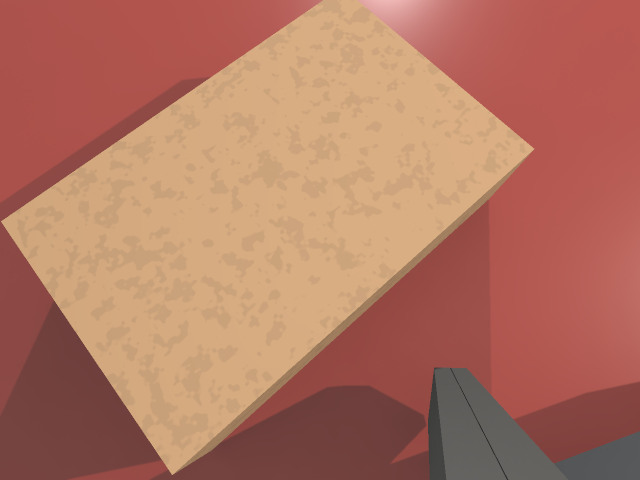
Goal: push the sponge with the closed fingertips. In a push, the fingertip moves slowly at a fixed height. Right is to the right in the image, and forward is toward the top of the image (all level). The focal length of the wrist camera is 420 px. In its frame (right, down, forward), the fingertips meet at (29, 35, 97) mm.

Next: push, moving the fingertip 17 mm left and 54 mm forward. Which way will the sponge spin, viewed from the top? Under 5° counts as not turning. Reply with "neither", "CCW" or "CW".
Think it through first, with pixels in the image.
The push goes from (444, 390) to (362, 178).
In the image, it goes mostly up.
The center of mass is at (279, 208). Projected to the push's height, it's at (282, 218).
The push's line passes right of the center of mass.
Pushing up, right of the center of mass, turns it counterclockwise.
Answer: CCW
